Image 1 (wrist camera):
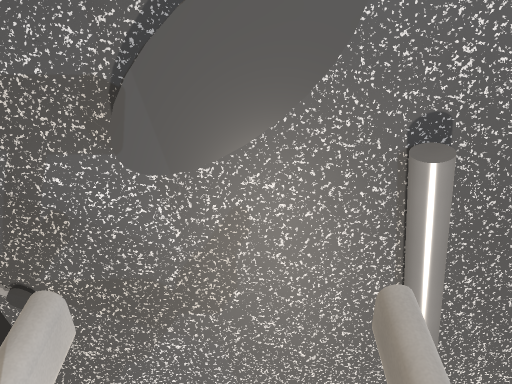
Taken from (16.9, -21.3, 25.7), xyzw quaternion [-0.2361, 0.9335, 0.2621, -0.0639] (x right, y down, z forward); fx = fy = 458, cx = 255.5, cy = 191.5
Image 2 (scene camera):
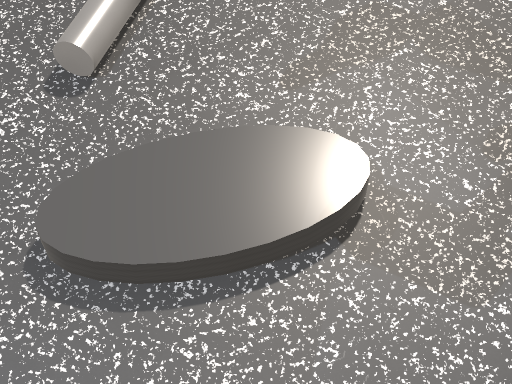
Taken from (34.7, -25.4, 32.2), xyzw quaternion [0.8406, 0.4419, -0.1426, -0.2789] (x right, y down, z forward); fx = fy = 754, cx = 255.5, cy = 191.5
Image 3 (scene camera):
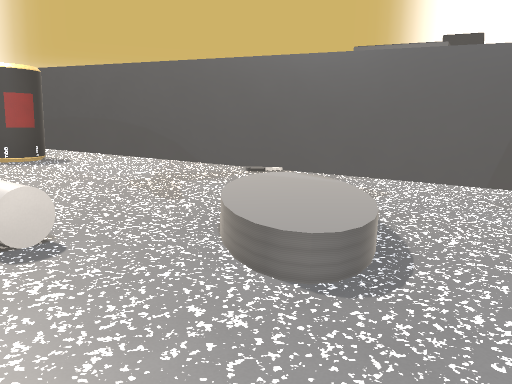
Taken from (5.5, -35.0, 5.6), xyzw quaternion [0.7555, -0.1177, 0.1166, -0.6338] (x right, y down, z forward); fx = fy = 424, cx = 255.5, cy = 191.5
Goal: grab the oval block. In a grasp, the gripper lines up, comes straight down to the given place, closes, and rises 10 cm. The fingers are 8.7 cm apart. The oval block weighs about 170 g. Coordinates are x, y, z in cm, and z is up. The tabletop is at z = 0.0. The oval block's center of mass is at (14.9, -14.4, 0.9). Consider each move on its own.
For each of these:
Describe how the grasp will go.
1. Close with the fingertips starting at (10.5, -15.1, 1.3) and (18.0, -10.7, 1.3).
A finger hits the oval block on the way in.
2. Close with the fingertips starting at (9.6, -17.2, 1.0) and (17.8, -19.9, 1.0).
It's held firmly, and lifts cleanly.
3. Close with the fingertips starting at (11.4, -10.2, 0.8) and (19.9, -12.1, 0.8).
It's held firmly, and lifts cleanly.
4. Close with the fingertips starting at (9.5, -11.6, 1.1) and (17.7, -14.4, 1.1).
A finger hits the oval block on the way in.
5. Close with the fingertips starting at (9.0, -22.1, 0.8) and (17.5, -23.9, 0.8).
It slips out as the fingers close.
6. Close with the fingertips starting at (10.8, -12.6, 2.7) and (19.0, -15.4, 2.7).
The fingers miss it, and close on air.
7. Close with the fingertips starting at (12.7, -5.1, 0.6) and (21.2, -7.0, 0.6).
It slips out as the fingers close.
